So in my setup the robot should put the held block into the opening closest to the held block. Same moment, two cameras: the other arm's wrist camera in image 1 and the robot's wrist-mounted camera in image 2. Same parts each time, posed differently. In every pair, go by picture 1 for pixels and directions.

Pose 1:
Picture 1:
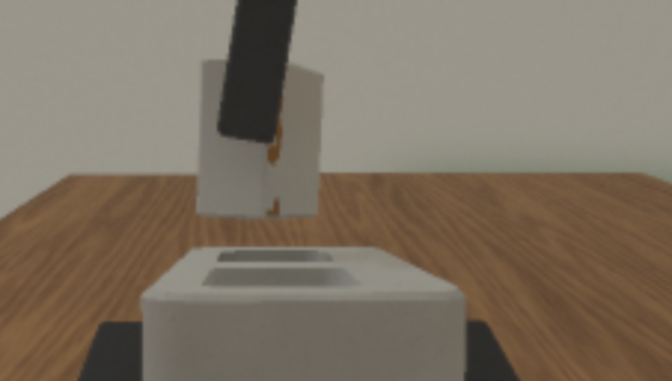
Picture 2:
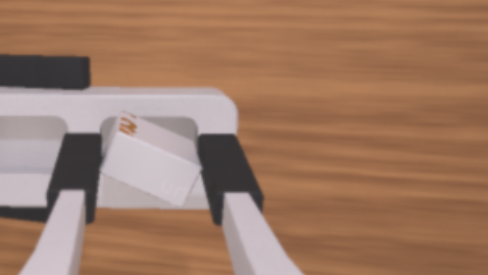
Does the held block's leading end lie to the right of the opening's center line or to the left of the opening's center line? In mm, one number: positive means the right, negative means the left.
-2.3
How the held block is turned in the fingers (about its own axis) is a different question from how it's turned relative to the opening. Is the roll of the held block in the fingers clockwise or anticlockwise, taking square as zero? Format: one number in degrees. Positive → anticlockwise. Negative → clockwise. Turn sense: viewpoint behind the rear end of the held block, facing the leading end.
-23.6
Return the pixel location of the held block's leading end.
[259, 216]

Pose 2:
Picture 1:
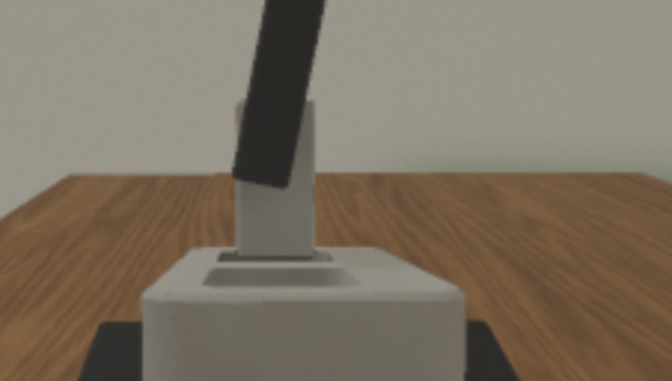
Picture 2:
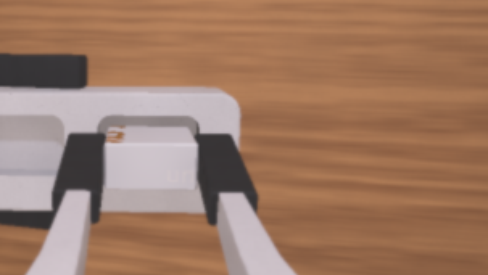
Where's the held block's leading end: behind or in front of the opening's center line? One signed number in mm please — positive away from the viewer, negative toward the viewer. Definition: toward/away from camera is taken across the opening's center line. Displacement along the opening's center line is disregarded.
0.0
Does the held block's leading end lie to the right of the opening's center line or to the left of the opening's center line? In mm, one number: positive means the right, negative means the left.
0.0
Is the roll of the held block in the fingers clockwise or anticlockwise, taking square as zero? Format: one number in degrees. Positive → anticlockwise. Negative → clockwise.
0.0
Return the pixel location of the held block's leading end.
[274, 254]

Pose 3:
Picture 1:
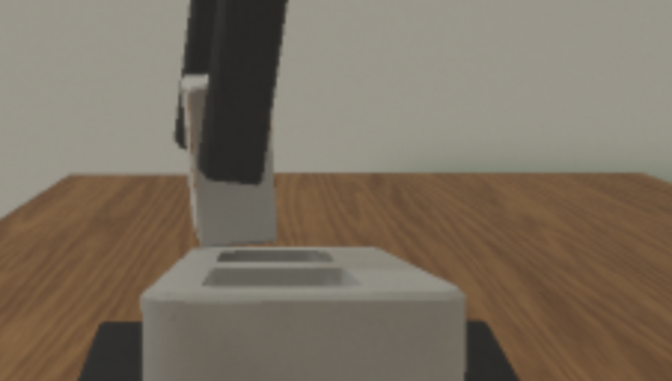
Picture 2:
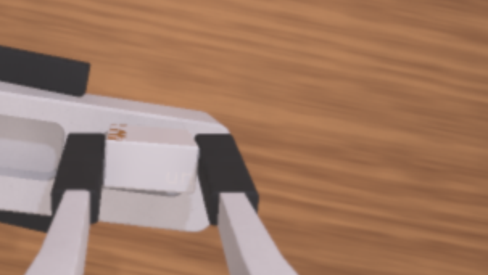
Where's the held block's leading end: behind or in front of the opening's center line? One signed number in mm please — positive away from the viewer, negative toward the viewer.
-0.5
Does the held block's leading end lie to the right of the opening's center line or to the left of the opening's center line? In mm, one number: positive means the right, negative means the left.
-6.5
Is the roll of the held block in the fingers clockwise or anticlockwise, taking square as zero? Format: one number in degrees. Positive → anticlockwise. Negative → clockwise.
-4.0
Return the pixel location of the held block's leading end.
[232, 230]

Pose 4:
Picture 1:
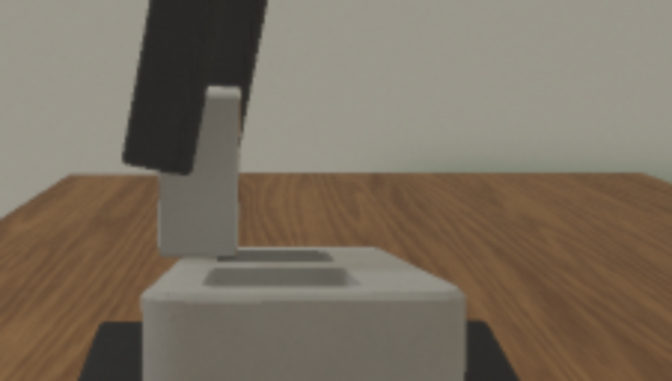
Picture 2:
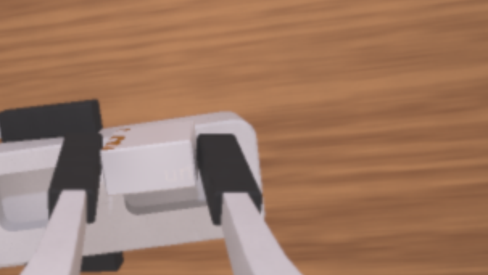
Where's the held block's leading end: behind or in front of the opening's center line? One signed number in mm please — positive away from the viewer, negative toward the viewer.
-2.3
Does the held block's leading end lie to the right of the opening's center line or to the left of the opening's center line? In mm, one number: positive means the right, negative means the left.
-11.3
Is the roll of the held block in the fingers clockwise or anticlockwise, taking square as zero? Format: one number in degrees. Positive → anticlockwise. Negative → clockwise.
9.9
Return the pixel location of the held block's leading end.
[200, 243]
